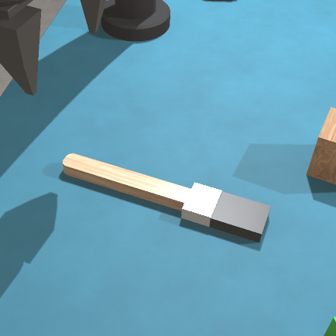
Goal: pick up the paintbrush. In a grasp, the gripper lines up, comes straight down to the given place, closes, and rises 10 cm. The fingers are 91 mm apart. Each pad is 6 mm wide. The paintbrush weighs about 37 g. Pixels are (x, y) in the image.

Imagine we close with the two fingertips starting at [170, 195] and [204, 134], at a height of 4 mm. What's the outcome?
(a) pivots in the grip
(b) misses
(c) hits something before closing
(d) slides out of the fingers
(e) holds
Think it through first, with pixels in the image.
Way in: a finger hits the paintbrush at [172, 190].
Answer: c
